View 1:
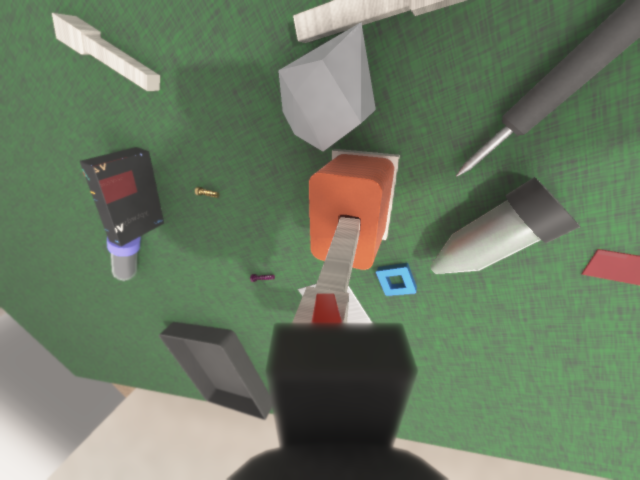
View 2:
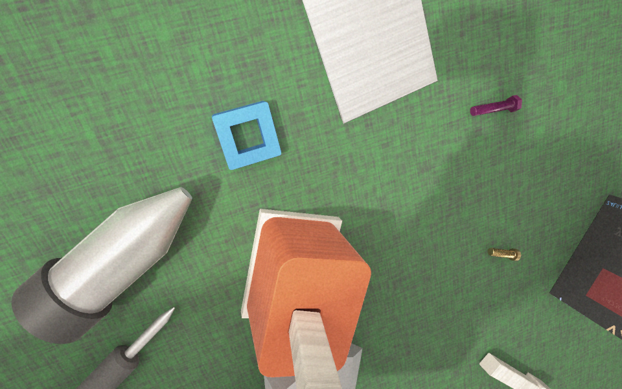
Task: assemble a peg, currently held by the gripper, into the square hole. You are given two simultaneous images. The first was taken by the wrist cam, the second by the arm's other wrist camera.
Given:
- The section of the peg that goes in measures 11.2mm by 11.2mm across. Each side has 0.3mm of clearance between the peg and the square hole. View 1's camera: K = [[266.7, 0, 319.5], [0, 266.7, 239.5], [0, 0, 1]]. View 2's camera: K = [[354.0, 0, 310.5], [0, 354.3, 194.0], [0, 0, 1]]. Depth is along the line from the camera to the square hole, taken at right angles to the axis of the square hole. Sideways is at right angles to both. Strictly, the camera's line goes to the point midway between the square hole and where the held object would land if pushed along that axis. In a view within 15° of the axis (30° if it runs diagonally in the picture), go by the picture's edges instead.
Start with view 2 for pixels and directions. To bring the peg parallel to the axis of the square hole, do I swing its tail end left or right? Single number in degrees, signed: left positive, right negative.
-6
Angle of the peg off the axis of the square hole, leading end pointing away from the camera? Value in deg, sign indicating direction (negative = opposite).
6
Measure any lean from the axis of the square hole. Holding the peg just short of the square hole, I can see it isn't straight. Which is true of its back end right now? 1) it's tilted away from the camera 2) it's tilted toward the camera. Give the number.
2
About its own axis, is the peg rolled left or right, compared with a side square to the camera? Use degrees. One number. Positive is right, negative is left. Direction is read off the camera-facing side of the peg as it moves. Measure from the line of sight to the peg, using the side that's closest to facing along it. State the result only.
22
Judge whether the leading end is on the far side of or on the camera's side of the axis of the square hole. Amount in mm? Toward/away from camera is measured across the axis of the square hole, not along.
camera's side, 0.5 mm
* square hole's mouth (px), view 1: (349, 225)
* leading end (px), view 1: (349, 227)
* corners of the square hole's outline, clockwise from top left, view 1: (339, 214), (360, 218), (358, 236), (338, 232)
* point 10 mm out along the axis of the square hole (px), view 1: (343, 234)
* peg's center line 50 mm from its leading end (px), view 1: (331, 290)
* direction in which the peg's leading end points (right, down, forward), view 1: [0.23, -0.55, 0.80]
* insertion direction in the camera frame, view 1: [0.37, -0.50, 0.78]
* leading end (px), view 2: (304, 323)
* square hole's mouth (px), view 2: (305, 322)
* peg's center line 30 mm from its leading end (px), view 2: (316, 381)
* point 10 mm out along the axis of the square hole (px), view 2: (312, 339)
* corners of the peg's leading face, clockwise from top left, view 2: (293, 310), (320, 312), (315, 336), (288, 334)
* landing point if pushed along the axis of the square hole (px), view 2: (303, 321)
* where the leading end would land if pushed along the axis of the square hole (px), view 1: (350, 226)
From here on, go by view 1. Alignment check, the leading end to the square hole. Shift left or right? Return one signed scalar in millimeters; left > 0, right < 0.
0.7
